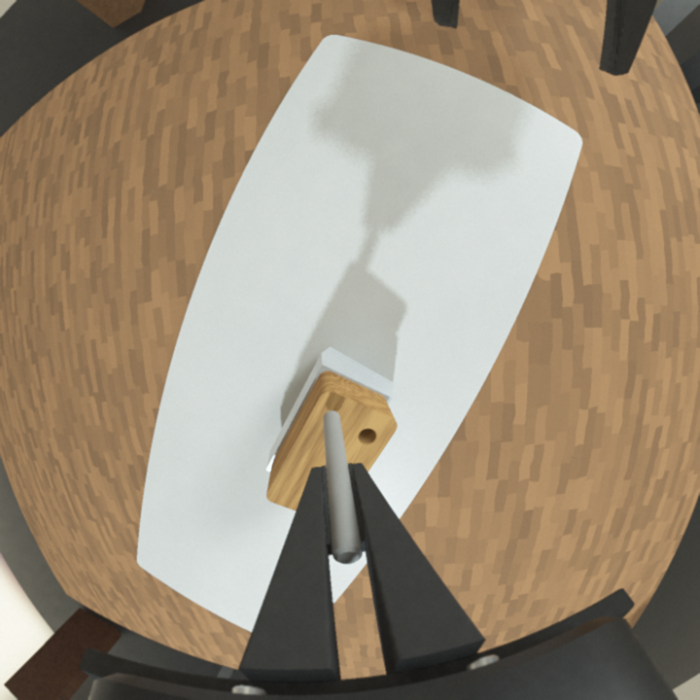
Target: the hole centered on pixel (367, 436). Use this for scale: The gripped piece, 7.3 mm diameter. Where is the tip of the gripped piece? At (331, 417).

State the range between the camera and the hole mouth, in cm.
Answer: 15.9 cm
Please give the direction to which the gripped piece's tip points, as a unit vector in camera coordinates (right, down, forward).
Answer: [-0.10, -0.28, 0.96]
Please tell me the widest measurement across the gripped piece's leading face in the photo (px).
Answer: 12 px
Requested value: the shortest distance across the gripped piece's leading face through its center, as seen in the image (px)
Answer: 11 px
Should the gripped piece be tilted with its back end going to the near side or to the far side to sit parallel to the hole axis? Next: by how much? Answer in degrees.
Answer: 0°
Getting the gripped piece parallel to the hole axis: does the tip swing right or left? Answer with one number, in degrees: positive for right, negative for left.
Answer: 0
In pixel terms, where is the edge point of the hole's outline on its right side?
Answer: (376, 434)
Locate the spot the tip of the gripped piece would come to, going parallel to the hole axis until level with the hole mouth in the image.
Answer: (330, 412)
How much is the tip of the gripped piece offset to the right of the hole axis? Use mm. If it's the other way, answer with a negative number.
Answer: -14.0
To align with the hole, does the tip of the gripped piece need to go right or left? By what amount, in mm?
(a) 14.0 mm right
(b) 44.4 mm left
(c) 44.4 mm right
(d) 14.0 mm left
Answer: a
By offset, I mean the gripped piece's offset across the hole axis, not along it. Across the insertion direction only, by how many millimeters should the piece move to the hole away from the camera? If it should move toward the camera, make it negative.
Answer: +16.2 mm
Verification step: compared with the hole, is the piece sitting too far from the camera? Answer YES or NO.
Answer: NO
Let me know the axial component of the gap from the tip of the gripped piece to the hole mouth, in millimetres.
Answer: 4.5 mm
